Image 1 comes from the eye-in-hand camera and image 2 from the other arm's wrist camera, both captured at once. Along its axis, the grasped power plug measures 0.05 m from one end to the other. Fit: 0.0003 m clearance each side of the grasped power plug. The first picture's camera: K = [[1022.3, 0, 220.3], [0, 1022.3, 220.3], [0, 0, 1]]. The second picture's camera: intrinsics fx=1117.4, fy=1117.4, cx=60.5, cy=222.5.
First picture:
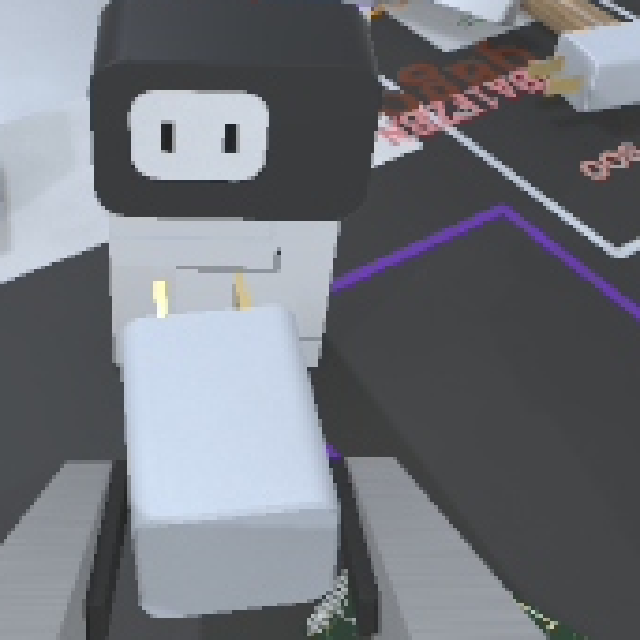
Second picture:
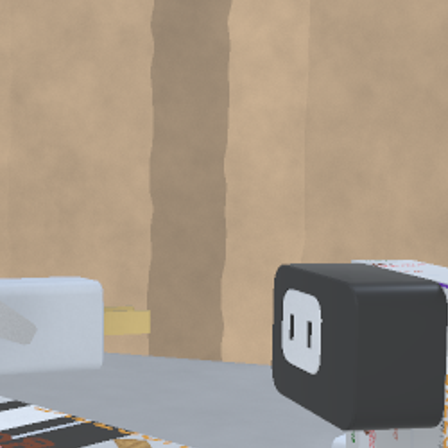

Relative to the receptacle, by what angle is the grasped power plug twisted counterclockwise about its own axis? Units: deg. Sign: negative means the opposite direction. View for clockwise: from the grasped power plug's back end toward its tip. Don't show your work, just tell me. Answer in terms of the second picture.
3
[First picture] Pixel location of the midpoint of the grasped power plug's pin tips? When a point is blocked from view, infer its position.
(198, 289)
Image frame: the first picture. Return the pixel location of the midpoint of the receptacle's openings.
(199, 138)
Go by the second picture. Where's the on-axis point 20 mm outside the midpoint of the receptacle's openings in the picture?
(234, 332)
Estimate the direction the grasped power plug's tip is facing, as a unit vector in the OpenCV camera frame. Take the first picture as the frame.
[-0.12, -0.66, 0.74]
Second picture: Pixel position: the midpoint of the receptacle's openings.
(300, 330)
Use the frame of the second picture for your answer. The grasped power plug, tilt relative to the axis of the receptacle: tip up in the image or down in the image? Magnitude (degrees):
1° up
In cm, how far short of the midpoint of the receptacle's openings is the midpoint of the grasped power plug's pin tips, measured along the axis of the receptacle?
4.7 cm
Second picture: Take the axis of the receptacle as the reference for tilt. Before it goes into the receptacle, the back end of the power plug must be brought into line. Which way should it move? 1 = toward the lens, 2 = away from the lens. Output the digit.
2
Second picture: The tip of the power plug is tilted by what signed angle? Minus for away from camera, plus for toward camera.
-6°
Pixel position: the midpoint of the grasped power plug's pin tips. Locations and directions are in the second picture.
(141, 319)
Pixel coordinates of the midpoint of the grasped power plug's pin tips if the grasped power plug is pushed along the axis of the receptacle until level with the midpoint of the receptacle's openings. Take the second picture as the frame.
(301, 315)
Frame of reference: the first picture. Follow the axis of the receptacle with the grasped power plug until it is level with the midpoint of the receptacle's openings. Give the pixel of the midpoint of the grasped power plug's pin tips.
(200, 120)
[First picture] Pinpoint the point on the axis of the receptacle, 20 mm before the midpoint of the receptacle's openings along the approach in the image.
(198, 202)
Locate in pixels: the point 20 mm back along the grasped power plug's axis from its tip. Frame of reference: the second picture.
(73, 322)
